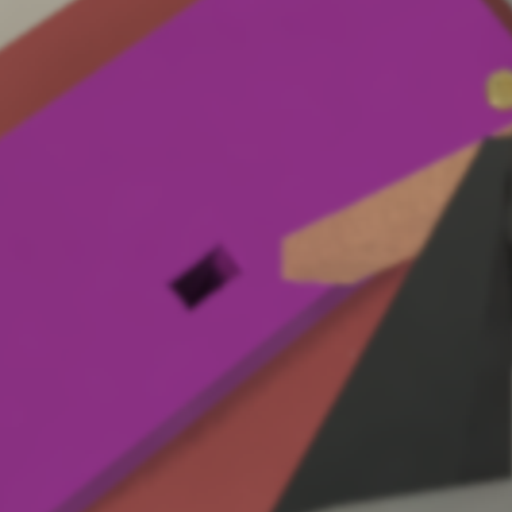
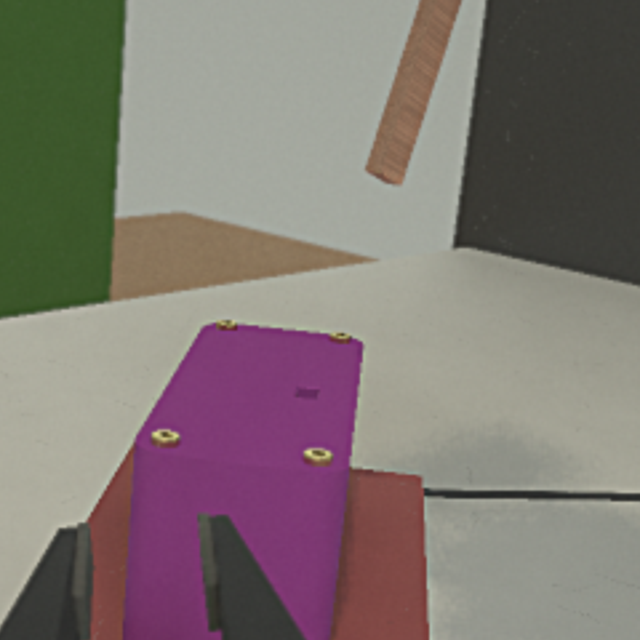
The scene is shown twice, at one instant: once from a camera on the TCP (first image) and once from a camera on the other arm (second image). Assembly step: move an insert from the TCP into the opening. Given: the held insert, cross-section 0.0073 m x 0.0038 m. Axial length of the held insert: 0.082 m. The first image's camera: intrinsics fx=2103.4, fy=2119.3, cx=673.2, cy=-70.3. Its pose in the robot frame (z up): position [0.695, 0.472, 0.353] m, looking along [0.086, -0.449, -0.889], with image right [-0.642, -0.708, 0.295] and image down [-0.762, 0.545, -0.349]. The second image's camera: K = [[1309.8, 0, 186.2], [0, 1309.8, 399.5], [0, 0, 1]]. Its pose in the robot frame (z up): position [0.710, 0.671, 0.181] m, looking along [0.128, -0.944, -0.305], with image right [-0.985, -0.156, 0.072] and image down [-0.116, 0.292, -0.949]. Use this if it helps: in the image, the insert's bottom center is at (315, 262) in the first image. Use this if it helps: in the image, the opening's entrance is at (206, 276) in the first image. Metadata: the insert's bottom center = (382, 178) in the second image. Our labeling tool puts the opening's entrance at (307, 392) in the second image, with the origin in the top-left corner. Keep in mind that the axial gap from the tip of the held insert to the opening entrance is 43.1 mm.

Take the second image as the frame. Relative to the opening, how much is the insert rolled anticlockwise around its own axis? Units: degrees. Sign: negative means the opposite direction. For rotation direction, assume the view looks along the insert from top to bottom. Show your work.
Across its bottom, its midline runs from (374, 177) to (391, 179)
Matched to the opening, that would run from (373, 175) to (392, 181)
So it's rolled about 37° clockwise
Final answer: -37

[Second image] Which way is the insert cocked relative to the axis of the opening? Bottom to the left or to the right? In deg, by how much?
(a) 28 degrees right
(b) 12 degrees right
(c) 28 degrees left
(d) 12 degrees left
d

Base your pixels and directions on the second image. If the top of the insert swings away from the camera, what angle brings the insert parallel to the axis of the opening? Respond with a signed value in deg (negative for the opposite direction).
-19
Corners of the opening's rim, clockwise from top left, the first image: (169, 283), (221, 242), (243, 269), (190, 310)
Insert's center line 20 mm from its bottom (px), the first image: (426, 209)
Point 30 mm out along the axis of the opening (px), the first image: (234, 217)
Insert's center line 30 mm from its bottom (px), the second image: (432, 25)
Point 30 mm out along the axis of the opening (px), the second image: (322, 242)
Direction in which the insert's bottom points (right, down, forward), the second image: [-0.31, 0.95, 0.01]
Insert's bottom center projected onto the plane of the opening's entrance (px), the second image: (357, 397)
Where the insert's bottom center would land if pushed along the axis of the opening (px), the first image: (261, 340)
